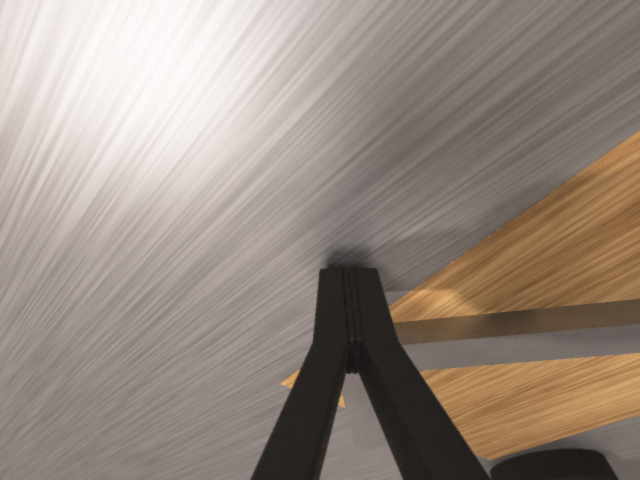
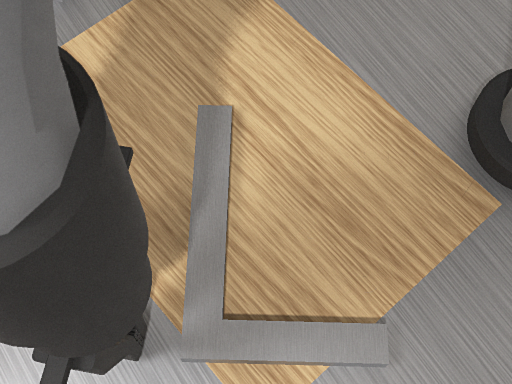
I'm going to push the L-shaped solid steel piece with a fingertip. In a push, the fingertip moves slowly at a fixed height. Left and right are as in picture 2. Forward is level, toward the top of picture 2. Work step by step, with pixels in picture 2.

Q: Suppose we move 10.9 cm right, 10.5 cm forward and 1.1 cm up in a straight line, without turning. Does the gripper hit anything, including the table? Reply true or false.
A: Path of the gripper's tip: [126, 340] to [312, 167]
Height above the table: 0.5 cm to 1.6 cm
After 3.0 cm, a finger hits the L-shaped solid steel piece at [185, 288].
Answer: true
